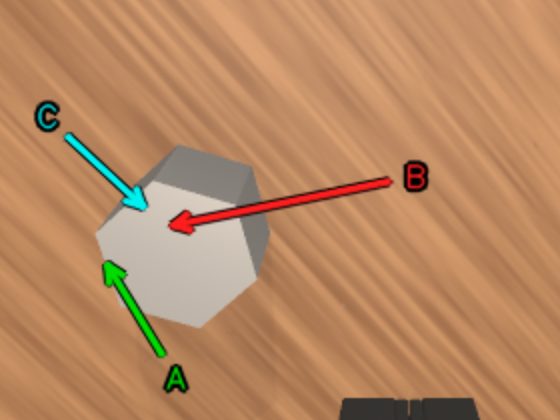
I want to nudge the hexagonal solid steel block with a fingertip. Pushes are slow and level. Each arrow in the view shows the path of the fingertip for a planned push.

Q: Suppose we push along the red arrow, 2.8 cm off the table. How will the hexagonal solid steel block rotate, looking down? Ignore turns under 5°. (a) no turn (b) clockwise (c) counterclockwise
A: c

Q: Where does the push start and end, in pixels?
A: From (388, 181) to (173, 225)
